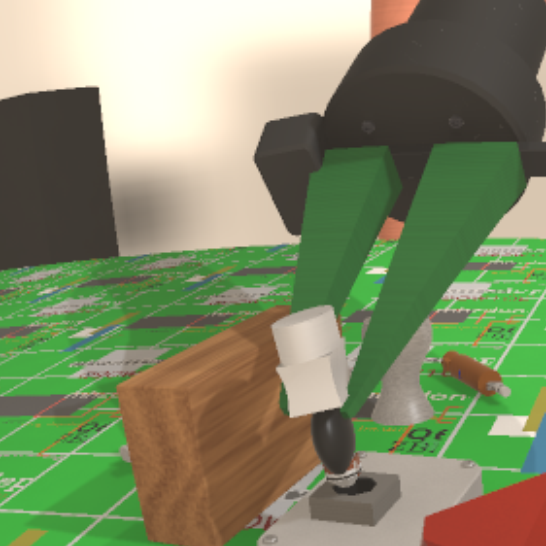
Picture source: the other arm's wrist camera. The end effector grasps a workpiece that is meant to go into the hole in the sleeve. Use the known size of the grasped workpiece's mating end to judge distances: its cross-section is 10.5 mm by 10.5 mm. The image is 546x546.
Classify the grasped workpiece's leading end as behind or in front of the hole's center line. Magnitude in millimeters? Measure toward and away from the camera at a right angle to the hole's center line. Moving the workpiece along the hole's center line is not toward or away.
In front, 5.2 mm

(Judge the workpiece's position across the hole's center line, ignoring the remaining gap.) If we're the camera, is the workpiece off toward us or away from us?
toward us

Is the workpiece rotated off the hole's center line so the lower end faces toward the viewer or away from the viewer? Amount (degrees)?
Toward, 6.2°

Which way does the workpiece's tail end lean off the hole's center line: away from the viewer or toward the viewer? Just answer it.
Away

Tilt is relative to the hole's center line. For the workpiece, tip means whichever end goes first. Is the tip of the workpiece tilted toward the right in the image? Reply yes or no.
yes

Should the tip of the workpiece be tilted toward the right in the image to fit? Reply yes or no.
no

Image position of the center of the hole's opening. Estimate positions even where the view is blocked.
(354,485)

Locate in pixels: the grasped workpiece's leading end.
(347,484)

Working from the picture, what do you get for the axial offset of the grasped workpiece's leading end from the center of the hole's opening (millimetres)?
3.0 mm

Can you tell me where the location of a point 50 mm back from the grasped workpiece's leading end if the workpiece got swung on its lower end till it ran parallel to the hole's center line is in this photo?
(330,325)

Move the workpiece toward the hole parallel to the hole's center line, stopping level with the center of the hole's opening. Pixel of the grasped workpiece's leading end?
(348,493)
